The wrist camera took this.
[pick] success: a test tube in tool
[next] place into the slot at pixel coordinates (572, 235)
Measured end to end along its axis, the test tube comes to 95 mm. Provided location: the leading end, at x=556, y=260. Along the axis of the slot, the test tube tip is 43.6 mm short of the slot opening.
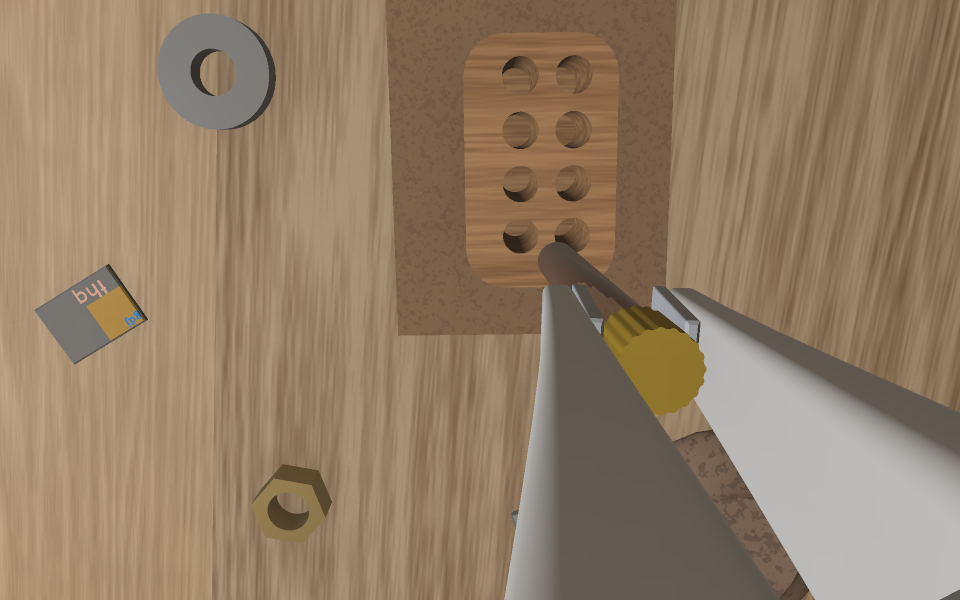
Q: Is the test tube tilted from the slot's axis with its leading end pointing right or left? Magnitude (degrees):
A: left, 2.8 degrees
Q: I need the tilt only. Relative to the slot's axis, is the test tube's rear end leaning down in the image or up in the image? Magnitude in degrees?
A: up, 0.4 degrees
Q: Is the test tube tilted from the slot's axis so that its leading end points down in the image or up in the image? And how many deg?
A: down, 0.4 degrees
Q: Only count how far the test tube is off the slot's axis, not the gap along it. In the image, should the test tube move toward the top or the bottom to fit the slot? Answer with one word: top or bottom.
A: top
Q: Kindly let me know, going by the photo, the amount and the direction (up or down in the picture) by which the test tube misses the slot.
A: Down, 0.7 mm
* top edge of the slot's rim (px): x=572, y=217
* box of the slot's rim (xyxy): [554, 217, 590, 252]
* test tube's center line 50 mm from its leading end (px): x=594, y=301
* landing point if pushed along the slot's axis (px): x=543, y=237
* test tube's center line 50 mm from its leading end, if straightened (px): x=581, y=302
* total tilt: 2.9 degrees
